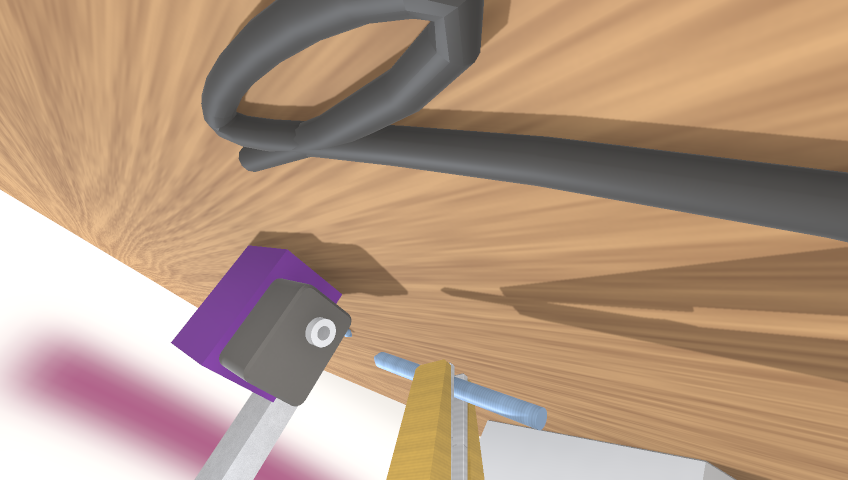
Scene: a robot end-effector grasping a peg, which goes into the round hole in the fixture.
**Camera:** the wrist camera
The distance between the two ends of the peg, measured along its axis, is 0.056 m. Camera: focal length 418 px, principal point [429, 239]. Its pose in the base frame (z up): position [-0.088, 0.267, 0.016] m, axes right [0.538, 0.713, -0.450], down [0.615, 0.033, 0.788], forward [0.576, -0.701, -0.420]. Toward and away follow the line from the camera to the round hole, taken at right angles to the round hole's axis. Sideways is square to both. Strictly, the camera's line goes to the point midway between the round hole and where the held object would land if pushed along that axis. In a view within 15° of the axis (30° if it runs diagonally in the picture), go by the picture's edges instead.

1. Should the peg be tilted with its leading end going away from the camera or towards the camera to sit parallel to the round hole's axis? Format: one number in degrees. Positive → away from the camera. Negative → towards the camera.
0
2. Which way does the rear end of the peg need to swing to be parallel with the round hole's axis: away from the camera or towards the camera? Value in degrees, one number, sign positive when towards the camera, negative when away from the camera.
0
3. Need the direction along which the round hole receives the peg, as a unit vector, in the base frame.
[0.00, -1.00, 0.00]
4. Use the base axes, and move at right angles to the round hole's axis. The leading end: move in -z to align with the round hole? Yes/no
yes
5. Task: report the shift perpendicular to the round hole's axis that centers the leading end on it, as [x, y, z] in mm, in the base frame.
[-0.8, 0.0, -1.5]
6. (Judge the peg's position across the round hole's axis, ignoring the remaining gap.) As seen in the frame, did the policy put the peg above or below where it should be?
Below
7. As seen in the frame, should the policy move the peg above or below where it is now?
Above
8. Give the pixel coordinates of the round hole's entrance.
[323, 333]
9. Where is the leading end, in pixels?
[375, 357]
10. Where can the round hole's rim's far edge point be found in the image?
[329, 335]
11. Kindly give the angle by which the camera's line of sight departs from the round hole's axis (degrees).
34°
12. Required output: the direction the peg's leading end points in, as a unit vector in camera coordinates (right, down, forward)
[-0.71, -0.03, 0.70]
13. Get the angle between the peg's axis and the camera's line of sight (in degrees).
42°
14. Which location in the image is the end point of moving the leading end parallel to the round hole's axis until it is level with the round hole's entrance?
[322, 338]
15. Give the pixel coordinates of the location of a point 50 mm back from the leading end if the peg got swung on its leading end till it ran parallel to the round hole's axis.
[518, 410]
